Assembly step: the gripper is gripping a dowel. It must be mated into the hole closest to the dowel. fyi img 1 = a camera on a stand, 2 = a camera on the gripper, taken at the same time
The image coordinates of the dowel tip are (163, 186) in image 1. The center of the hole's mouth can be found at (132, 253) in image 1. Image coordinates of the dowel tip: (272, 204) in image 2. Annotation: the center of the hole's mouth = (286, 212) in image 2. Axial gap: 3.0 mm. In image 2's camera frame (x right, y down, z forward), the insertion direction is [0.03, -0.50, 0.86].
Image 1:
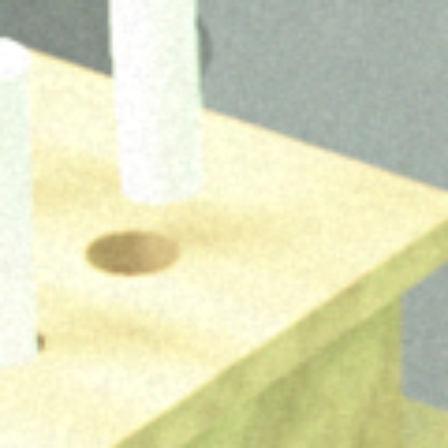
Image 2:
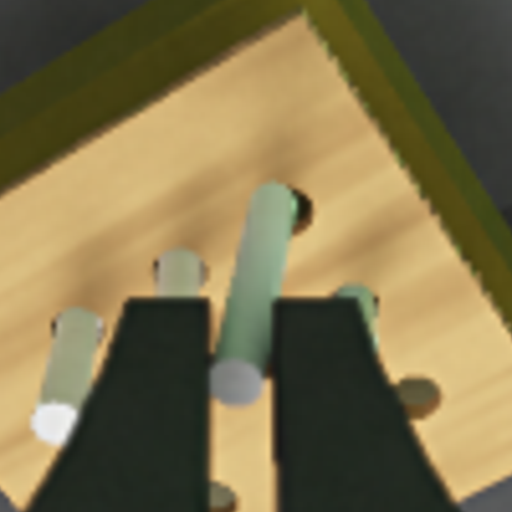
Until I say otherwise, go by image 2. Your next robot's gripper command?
Swing the dowel's tail end 5 degrees right, pivoting on its tip. Move the dowel 1.2 mm right and 2.2 mm farther from the camera. Then guide it straight in.

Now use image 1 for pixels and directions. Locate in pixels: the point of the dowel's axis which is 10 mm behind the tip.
(152, 8)

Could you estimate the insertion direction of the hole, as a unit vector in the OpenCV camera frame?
[-0.03, 0.82, 0.58]

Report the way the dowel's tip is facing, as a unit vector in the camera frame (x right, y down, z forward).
[0.01, 0.85, 0.52]

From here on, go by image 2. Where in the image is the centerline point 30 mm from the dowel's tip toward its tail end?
(235, 381)

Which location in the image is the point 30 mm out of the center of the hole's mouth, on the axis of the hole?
(283, 384)

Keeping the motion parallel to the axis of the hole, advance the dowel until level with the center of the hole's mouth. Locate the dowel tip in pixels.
(273, 190)

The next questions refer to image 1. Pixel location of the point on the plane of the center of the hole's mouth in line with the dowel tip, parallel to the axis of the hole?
(164, 236)
